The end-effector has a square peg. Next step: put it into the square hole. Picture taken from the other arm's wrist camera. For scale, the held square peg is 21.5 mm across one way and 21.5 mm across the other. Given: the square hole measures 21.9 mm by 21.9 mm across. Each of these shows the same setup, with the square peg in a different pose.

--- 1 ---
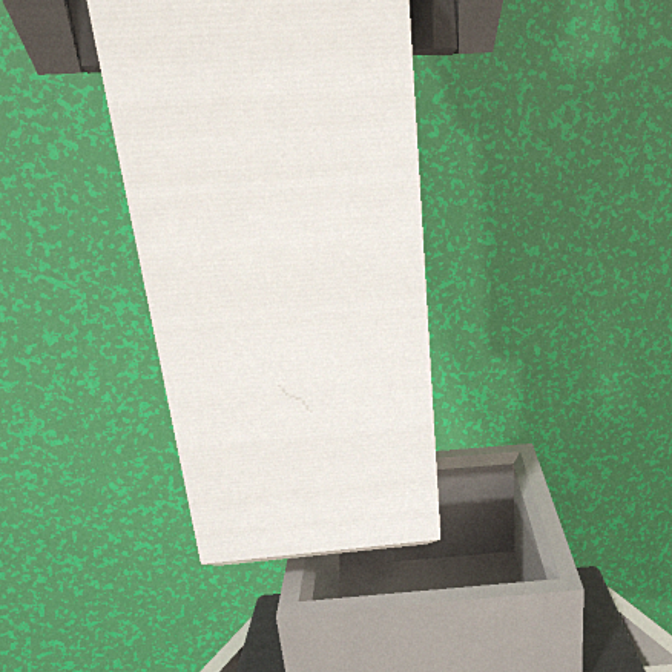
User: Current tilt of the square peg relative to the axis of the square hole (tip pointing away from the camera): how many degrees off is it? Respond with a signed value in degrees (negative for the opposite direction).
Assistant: -0.5
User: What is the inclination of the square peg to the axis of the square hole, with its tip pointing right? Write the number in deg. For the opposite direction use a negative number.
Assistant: -0.4

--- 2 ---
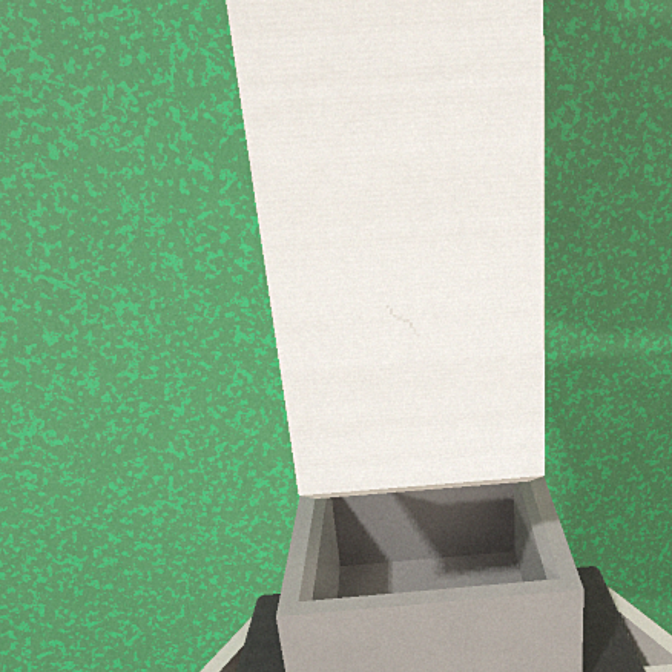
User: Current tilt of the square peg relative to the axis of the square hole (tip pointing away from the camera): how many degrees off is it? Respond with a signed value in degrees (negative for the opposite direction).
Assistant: 0.0
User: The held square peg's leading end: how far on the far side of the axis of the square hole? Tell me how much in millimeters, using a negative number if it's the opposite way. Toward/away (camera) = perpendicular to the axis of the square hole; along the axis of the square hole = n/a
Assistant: 0.0
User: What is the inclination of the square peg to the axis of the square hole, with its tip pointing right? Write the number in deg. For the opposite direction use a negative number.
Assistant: 0.0

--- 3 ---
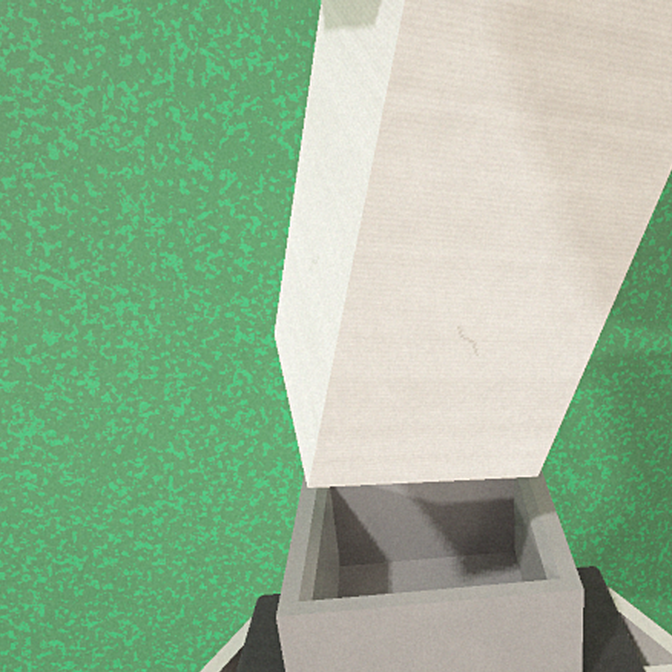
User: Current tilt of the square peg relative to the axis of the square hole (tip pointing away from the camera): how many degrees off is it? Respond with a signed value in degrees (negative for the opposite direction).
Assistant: 14.4
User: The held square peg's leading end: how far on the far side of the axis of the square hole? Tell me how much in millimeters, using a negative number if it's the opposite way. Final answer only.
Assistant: -0.2
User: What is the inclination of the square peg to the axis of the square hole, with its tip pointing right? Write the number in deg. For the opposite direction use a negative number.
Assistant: -15.7
